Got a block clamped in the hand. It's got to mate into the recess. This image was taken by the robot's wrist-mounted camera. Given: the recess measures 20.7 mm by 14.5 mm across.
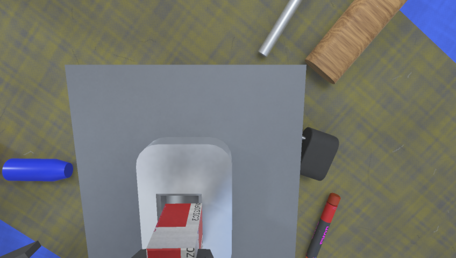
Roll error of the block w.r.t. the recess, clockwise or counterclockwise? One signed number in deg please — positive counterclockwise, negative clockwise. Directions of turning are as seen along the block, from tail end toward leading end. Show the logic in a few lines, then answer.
Across its leading end, its midline runs from [166, 227] to [202, 226]
Matched to the recess, that would run from [166, 227] to [202, 226]
So it's rolled about 0°
Answer: 0
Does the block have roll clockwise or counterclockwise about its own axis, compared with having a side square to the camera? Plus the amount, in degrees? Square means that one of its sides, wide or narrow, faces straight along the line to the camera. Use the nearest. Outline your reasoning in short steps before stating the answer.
Across its leading end, its midline runs from [166, 227] to [202, 226]
Square to the camera, that would run from [167, 223] to [202, 230]
So it's rolled about 14° counterclockwise
Answer: Counterclockwise, 14 deg
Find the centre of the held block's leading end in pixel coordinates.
[184, 226]
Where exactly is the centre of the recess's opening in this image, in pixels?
[179, 222]
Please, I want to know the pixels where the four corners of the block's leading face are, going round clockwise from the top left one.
[165, 203], [201, 202], [202, 249], [168, 249]
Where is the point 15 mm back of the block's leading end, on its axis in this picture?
[178, 253]
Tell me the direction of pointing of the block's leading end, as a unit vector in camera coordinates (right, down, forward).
[-0.03, -0.20, 0.98]
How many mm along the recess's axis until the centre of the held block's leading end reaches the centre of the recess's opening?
2.1 mm
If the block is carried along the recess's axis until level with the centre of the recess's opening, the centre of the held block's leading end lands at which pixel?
[185, 223]
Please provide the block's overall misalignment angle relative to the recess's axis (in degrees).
2 deg
